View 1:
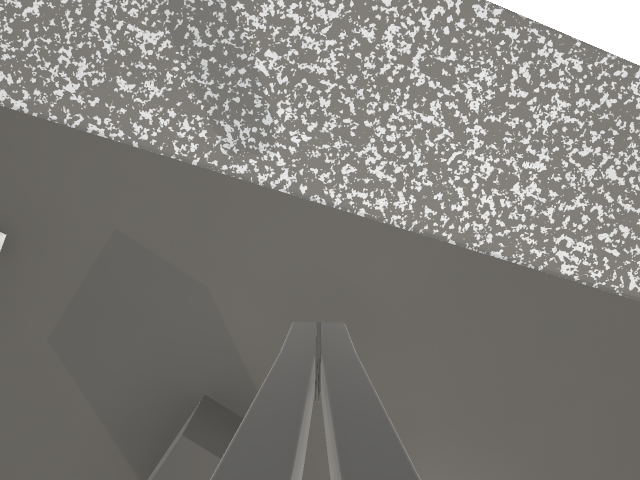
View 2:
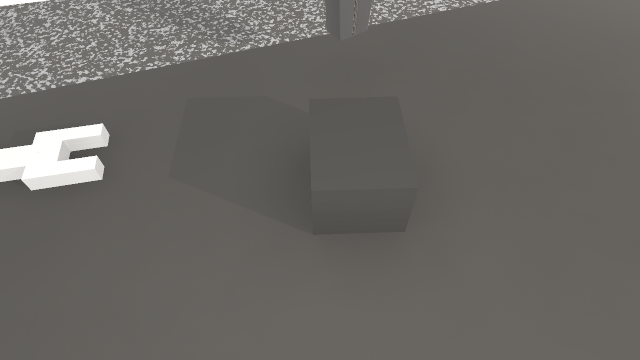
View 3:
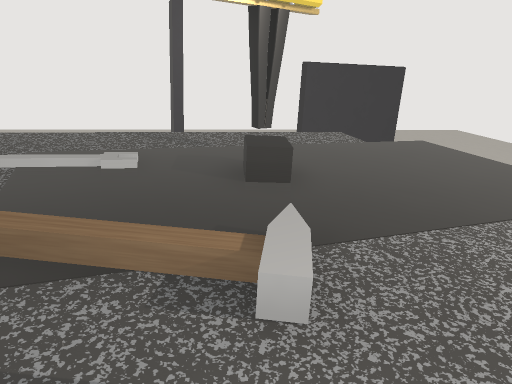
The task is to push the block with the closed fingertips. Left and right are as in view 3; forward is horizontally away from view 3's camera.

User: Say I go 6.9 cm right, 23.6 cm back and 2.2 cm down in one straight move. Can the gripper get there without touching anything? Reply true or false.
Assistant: false
